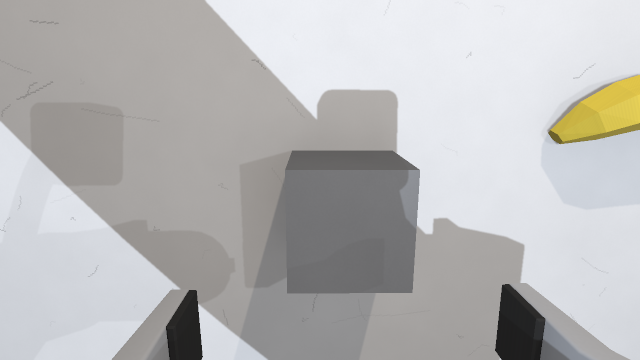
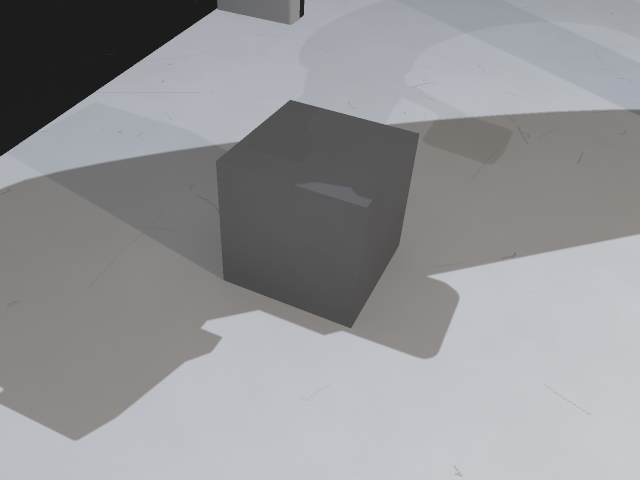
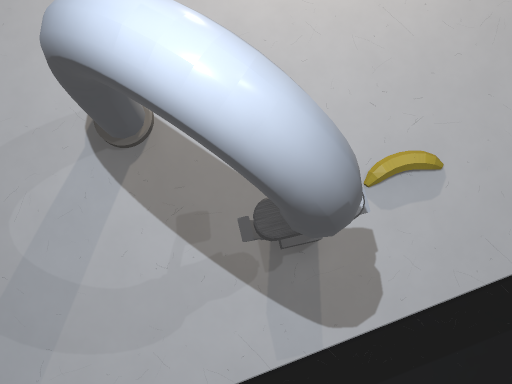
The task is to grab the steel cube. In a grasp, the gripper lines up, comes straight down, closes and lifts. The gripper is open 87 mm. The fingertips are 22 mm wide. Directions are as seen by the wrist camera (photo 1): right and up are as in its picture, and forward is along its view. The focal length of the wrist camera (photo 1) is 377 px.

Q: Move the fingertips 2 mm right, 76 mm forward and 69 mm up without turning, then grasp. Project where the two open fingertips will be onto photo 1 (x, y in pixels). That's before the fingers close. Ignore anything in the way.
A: [253, 124] and [429, 122]

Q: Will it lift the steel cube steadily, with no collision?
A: No
